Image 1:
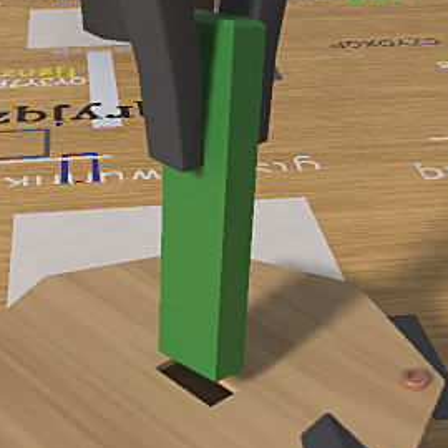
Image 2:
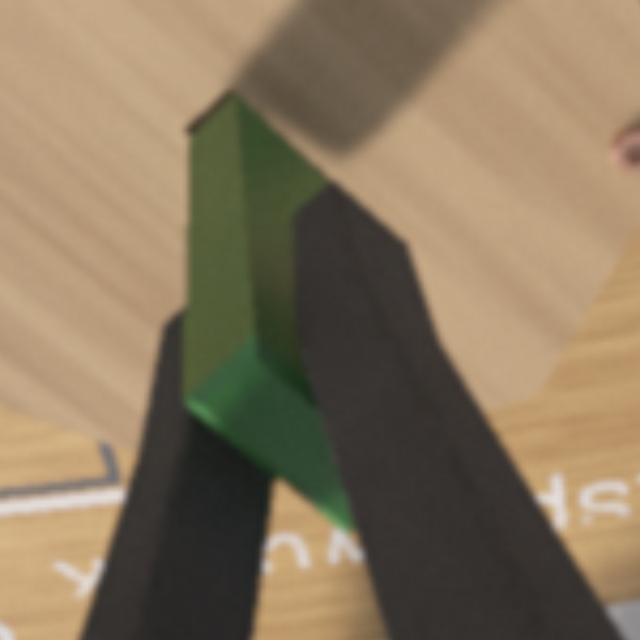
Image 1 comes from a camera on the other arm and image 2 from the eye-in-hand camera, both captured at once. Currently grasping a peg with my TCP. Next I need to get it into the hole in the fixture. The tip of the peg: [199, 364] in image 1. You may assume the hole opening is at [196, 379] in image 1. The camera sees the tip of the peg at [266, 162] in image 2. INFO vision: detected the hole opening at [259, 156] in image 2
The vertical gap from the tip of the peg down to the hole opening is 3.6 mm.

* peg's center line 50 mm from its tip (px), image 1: [209, 158]
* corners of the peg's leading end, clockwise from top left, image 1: [165, 355], [185, 348], [235, 374], [215, 382]
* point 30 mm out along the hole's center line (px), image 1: [194, 271]
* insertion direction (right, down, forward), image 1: [-0.01, 0.82, 0.58]
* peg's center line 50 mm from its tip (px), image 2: [285, 310]
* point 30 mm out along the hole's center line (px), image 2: [258, 273]
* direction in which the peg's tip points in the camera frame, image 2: [-0.07, -0.18, 0.98]
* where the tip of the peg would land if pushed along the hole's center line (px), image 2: [266, 150]
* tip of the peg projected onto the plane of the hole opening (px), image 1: [200, 376]
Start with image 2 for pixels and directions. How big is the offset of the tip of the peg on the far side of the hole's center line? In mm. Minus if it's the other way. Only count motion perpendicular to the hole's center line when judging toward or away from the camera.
-0.9
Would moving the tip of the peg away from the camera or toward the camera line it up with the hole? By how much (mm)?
away, 0.9 mm
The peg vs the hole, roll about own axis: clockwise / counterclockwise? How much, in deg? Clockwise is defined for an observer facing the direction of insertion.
0.0°
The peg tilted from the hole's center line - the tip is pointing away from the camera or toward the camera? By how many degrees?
away, 10.4°
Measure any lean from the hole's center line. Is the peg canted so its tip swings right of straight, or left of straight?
Left
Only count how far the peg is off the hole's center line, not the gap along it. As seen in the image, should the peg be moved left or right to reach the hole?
Left
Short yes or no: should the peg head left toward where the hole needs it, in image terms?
Yes
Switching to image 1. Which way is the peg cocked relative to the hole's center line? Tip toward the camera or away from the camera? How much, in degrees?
toward, 10.2°
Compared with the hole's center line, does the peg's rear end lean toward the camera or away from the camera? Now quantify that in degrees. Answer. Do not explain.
away, 10.2°
